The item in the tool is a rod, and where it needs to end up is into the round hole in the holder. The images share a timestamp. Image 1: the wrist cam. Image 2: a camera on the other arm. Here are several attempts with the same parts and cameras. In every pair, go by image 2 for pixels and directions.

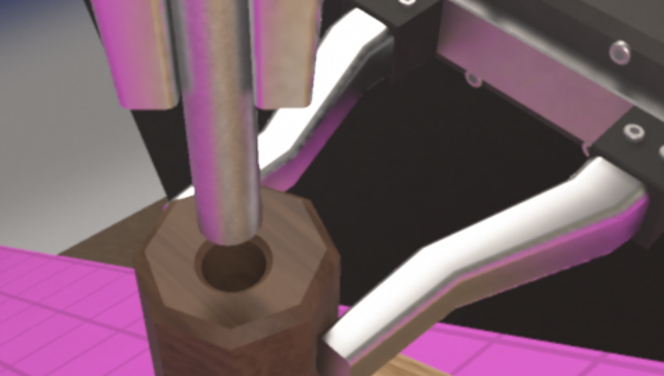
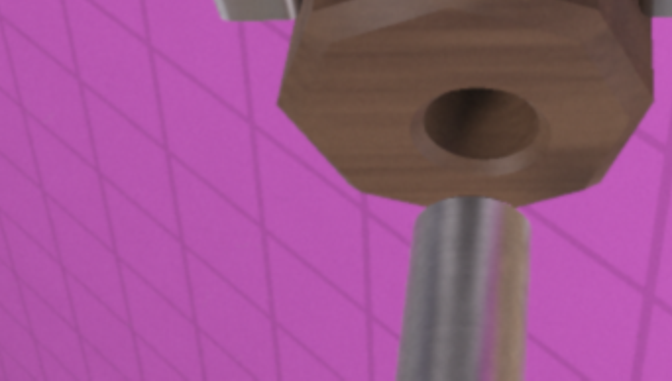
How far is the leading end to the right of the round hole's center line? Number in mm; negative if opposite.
0.0

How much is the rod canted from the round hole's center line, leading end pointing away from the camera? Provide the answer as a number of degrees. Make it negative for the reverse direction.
0.0

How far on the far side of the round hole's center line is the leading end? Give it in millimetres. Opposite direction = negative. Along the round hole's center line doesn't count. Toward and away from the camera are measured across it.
0.0
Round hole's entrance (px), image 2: x=480, y=133

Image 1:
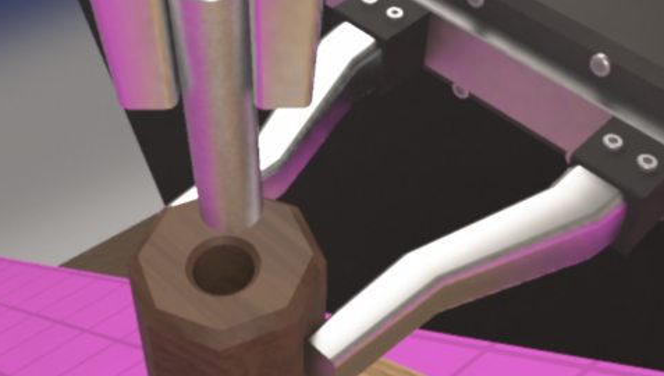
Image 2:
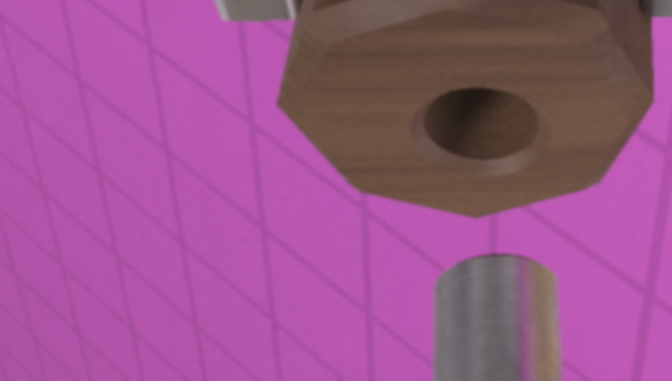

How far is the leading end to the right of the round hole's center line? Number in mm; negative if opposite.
+2.2

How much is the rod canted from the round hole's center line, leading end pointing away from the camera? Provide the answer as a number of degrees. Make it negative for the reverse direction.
-3.7

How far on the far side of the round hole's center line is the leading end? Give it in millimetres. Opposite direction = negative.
-1.1
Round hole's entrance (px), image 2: x=480, y=133

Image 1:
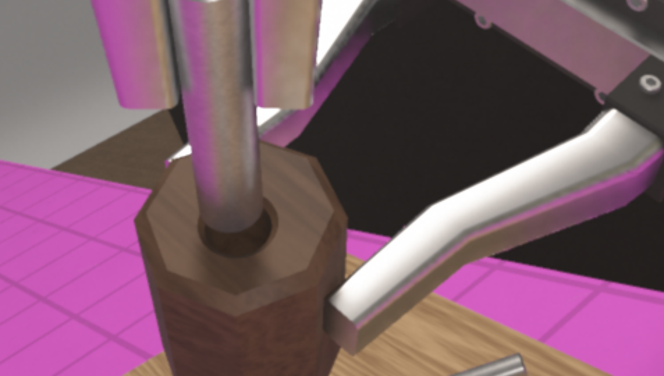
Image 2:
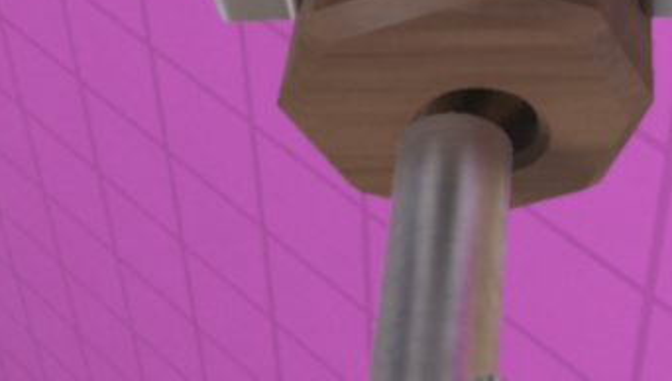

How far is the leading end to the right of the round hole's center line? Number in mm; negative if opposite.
-2.1

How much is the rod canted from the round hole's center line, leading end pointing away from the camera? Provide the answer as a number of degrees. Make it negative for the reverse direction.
-0.1

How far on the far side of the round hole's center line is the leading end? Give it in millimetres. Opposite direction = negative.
-0.3
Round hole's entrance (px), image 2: x=480, y=133

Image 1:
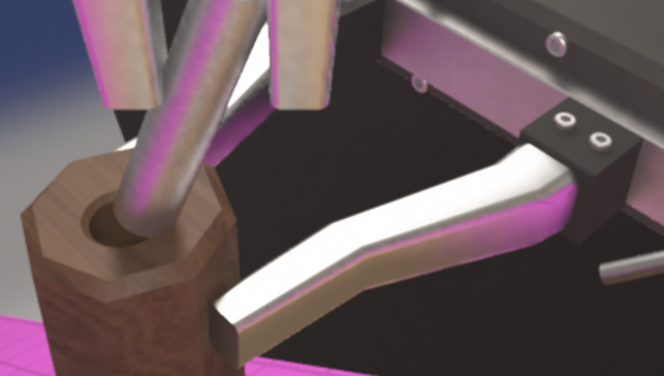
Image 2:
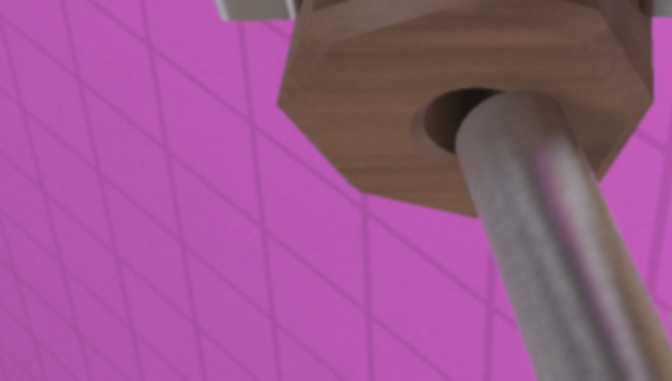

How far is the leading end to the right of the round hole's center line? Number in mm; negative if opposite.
+2.6

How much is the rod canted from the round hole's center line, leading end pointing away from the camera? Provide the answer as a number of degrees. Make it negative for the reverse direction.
+12.7

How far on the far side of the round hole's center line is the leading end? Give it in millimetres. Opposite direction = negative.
-2.7
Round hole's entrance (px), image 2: x=480, y=133

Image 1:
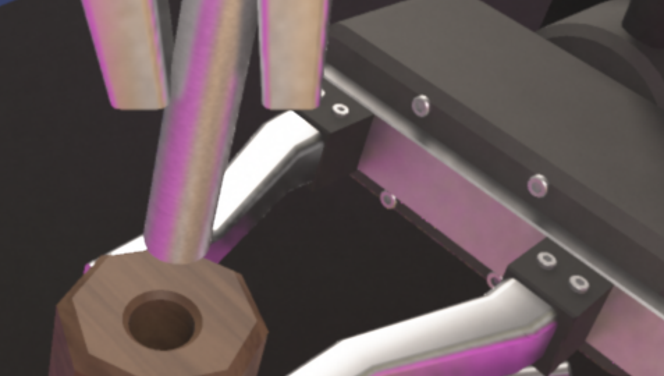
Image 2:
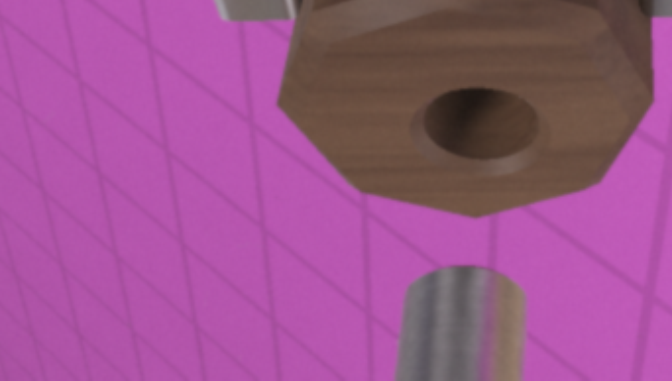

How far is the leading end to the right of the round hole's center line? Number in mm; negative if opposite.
-0.1

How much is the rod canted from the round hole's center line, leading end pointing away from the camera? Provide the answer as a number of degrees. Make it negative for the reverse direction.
0.0

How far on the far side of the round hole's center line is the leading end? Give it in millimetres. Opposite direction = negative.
+0.1
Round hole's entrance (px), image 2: x=480, y=133

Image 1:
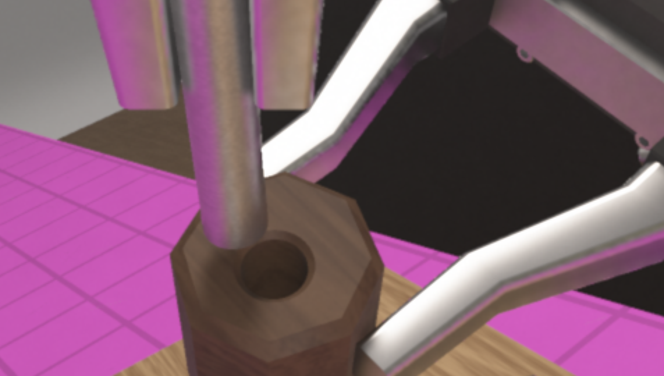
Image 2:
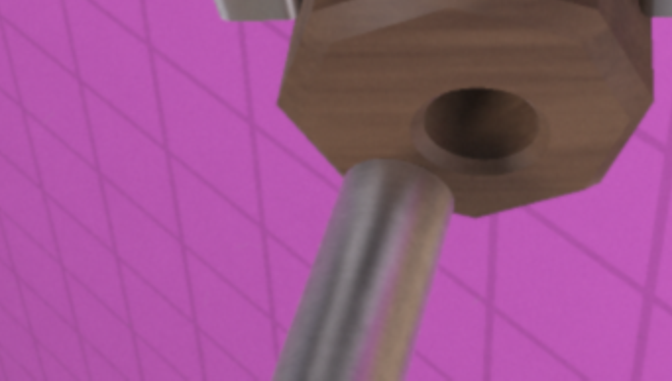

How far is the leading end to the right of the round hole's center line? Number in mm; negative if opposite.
-6.7

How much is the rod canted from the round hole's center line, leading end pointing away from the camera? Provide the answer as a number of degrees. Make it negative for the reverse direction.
+2.1

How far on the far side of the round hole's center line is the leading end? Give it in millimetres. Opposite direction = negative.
+2.9
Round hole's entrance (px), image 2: x=480, y=133
